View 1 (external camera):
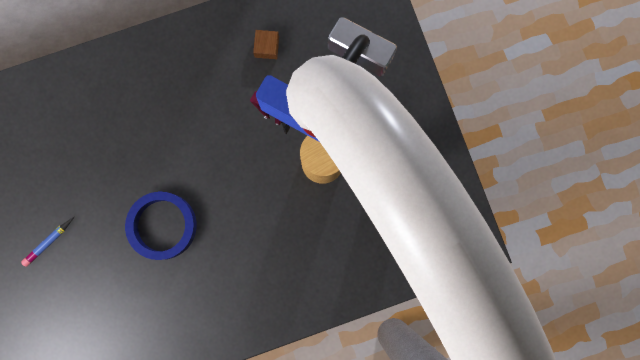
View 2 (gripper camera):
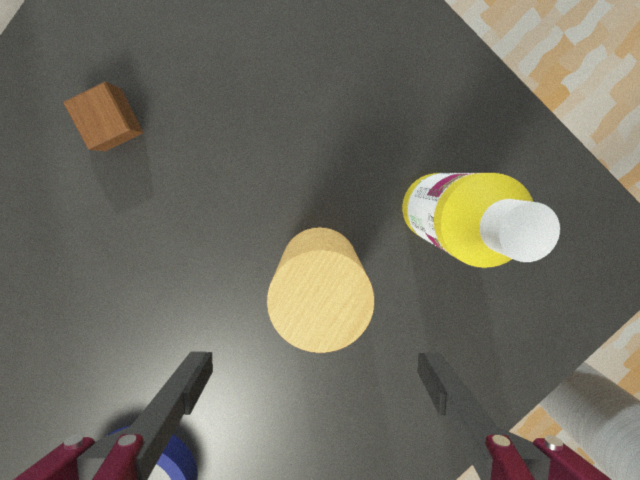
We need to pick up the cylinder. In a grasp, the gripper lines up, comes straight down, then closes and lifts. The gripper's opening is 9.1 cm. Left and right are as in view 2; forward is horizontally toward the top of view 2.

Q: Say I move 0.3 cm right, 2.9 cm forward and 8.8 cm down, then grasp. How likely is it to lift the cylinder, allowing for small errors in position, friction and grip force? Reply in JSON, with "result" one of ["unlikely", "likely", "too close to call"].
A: {"result": "too close to call"}
